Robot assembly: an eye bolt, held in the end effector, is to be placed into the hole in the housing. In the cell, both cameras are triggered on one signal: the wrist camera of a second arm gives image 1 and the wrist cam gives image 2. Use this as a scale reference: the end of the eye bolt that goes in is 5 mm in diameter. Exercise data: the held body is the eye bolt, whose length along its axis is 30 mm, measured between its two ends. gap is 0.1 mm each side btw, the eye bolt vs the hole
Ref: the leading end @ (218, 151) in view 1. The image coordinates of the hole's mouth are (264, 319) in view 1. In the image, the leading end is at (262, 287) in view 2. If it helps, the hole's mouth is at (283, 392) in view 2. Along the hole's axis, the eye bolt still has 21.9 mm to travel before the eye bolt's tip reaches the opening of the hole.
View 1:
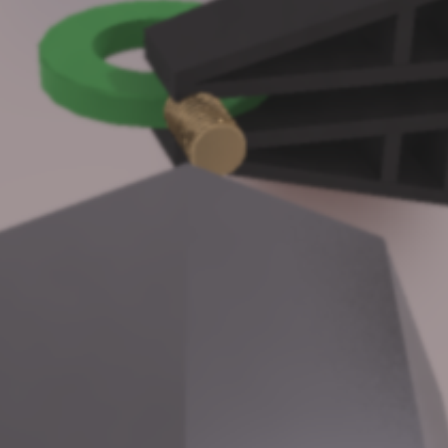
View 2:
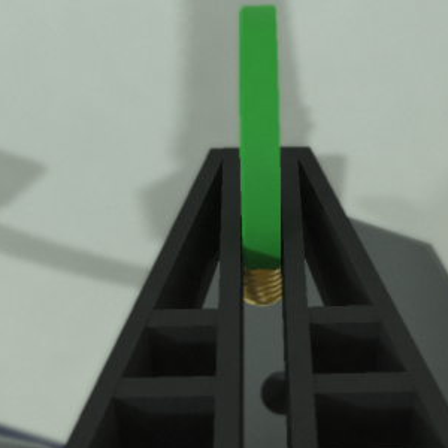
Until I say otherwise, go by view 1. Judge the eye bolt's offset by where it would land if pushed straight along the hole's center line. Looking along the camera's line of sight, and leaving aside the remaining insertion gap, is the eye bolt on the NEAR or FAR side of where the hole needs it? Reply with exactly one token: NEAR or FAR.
NEAR
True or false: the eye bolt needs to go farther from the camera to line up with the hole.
True
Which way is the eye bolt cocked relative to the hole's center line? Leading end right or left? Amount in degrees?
right, 16 deg
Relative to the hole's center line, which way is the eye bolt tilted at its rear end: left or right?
left
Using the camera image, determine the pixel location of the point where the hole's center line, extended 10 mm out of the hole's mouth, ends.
(259, 247)
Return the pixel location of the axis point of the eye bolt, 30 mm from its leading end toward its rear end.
(129, 16)
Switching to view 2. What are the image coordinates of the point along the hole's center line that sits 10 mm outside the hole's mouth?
(283, 361)
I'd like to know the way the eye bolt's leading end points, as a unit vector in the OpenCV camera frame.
[0.00, 0.76, 0.64]
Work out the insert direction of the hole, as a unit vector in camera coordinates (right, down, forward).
[0.01, 0.55, 0.84]
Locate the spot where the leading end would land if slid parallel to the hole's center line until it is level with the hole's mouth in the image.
(265, 367)
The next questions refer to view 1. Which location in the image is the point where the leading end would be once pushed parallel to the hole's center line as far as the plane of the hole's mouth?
(222, 296)
